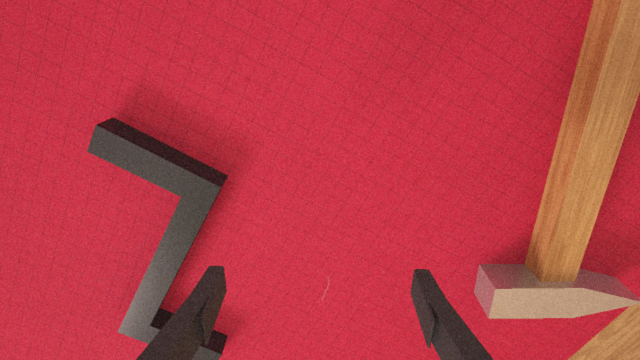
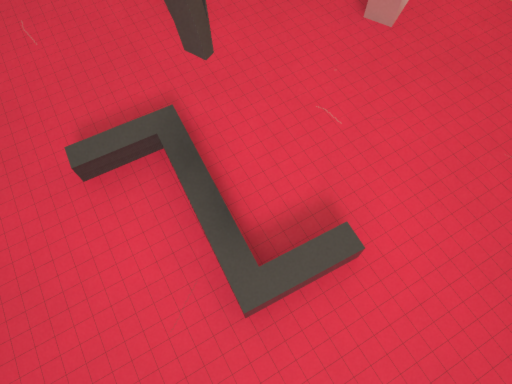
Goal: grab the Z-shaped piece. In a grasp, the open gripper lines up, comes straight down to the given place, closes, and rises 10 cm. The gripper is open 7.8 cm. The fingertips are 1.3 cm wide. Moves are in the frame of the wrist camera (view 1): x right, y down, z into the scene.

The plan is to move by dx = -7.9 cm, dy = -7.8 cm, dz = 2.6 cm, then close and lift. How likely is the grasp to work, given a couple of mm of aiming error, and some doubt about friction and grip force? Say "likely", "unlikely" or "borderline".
unlikely

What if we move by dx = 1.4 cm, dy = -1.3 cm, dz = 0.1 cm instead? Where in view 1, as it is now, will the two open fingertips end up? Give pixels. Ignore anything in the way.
(260, 246) and (445, 249)

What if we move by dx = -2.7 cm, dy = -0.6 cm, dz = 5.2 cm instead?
(202, 243) and (339, 245)

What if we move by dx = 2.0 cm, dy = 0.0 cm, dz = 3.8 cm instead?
(282, 258) and (430, 260)

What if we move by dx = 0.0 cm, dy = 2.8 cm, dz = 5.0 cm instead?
(249, 304) and (388, 306)

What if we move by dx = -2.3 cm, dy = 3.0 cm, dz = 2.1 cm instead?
(189, 329) and (352, 331)
